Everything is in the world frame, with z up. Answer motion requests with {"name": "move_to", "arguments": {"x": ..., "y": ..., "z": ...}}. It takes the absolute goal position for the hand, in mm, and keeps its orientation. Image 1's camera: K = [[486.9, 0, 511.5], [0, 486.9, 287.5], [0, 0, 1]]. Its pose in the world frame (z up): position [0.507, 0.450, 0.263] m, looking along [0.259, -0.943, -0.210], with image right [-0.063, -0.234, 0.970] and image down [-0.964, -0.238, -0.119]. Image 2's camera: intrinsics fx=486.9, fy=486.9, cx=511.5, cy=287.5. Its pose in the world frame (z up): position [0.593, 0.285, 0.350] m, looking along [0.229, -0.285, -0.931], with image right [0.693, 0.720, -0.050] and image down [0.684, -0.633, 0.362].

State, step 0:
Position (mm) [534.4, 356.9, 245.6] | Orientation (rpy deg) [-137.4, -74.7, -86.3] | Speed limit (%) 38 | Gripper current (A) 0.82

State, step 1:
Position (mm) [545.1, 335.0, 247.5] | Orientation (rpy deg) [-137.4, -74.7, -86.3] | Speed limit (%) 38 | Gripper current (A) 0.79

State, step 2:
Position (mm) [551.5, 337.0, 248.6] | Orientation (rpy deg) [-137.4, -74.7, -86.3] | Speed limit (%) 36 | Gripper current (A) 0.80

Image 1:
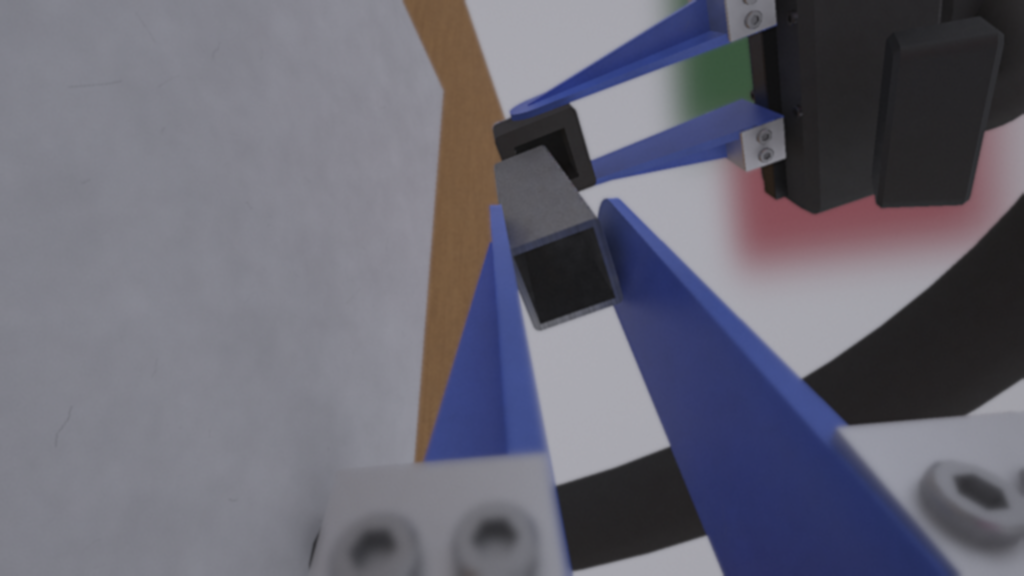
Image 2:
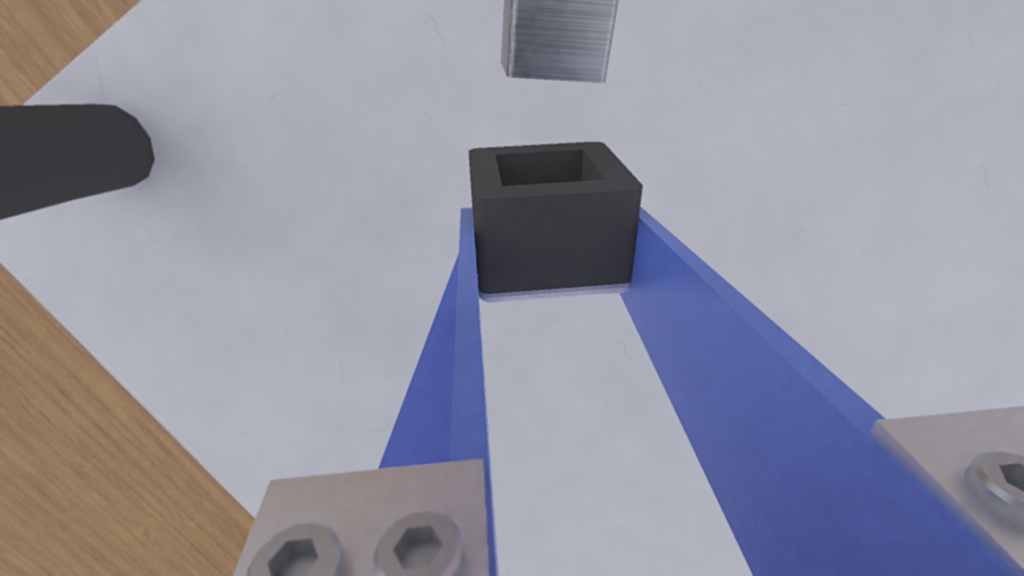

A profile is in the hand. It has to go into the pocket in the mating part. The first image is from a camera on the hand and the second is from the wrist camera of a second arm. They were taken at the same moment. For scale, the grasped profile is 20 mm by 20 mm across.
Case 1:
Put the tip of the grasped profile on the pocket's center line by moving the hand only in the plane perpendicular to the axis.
{"name": "move_to", "arguments": {"x": 552.4, "y": 335.2, "z": 258.0}}
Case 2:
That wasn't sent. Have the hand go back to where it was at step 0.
{"name": "move_to", "arguments": {"x": 534.4, "y": 356.9, "z": 245.6}}
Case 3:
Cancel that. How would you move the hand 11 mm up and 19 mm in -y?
{"name": "move_to", "arguments": {"x": 551.5, "y": 318.0, "z": 259.6}}
